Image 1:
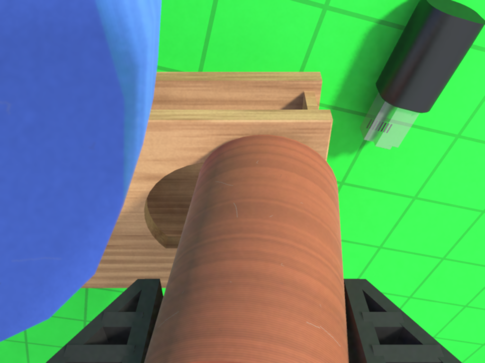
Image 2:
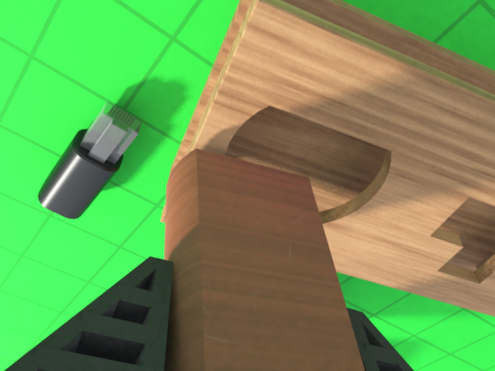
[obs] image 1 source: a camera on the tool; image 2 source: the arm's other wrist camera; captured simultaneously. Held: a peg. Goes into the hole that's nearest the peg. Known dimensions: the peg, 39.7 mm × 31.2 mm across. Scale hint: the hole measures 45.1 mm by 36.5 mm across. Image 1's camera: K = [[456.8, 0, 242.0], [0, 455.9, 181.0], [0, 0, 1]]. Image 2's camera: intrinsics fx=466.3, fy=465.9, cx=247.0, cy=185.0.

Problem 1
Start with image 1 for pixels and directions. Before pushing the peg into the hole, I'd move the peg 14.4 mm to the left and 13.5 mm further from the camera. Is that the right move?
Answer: Not yet. Tilt the peg's back end 7° to the right, pivoting on its leading end. Then make that move, and slide it straight in.
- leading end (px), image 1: (266, 192)
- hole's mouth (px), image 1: (218, 218)
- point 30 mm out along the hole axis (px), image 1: (213, 302)
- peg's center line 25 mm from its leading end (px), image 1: (259, 260)
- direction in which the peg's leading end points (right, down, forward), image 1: [0.11, -0.65, 0.75]
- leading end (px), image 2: (238, 192)
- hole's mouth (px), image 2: (306, 168)
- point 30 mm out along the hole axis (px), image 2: (319, 253)
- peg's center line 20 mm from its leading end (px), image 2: (245, 250)
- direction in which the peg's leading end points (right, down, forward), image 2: [-0.10, -0.69, 0.71]
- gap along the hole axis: 2.4 mm
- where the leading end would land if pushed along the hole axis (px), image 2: (238, 186)
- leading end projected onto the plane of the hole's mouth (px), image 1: (266, 186)

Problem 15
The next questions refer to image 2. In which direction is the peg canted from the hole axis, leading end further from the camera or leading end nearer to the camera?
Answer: nearer

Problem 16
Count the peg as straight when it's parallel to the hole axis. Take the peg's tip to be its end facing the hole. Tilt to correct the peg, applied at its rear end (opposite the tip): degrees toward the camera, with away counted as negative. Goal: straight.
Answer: 3°
